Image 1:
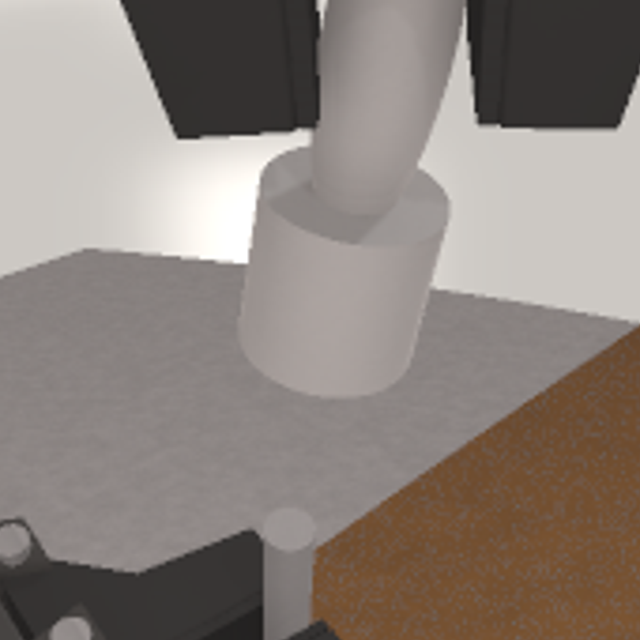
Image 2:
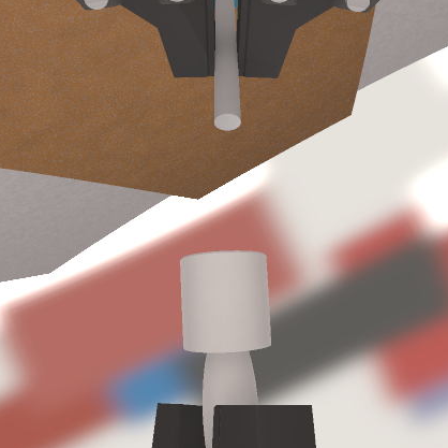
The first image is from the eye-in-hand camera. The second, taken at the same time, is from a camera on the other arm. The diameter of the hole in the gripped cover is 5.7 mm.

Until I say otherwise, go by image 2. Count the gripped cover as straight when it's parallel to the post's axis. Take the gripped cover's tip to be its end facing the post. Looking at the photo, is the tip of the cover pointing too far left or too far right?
It's pointing too far left.

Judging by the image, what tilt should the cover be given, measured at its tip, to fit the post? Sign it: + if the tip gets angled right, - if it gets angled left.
2.4°

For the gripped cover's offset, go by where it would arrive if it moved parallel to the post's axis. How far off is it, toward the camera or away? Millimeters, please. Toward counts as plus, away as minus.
-2.1 mm

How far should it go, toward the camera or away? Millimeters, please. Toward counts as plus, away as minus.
+2.1 mm

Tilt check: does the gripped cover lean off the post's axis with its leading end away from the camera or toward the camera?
Toward

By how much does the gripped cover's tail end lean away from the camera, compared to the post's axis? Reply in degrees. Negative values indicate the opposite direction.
9.2
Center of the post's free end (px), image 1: (289, 529)
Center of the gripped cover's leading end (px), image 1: (324, 342)
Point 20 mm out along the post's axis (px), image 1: (294, 399)
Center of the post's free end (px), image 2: (227, 122)
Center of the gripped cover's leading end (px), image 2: (223, 257)
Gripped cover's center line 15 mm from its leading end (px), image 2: (227, 346)
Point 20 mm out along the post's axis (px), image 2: (229, 213)
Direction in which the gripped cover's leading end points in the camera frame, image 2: [-0.05, -0.98, 0.21]
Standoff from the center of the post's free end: 27.1 mm
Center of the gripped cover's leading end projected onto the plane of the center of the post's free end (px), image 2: (222, 128)
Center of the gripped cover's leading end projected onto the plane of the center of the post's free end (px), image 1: (312, 526)
